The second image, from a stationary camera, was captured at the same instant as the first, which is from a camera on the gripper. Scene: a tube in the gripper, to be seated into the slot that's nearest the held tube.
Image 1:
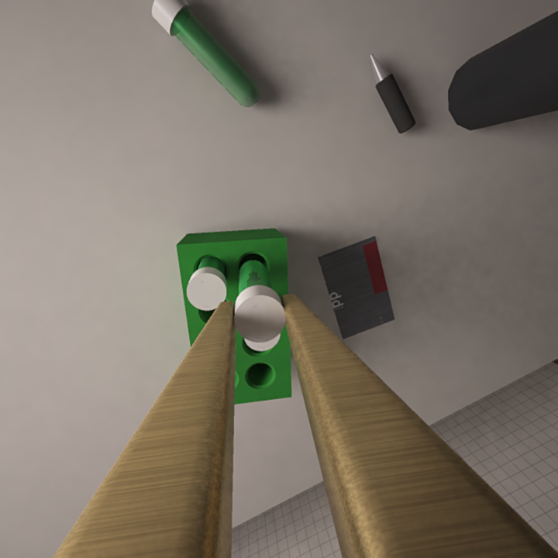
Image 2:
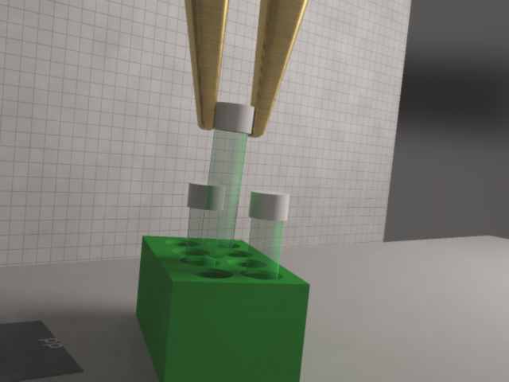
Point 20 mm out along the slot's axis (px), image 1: (255, 275)
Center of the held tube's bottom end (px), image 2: (214, 257)
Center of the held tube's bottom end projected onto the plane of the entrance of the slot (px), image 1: (251, 267)
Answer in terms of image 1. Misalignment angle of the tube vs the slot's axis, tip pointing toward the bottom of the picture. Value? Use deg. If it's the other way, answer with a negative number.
0
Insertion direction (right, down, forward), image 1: [-0.14, -0.29, 0.95]
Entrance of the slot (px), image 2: (211, 273)
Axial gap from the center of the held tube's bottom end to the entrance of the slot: 8.4 mm
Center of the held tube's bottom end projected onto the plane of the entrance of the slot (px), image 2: (213, 273)
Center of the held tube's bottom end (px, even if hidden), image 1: (252, 270)
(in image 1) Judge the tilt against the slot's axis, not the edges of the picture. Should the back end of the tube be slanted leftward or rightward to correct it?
It should be slanted rightward.
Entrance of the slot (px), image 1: (253, 268)
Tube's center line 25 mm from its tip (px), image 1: (254, 281)
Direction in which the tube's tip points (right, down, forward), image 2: [-0.13, 0.99, 0.07]
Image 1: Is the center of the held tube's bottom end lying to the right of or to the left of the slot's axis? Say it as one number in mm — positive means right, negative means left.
-1.0
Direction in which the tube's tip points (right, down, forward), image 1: [-0.10, -0.30, 0.95]
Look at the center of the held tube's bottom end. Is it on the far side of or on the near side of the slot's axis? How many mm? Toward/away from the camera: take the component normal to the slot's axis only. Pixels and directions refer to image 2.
Near side, 0.2 mm
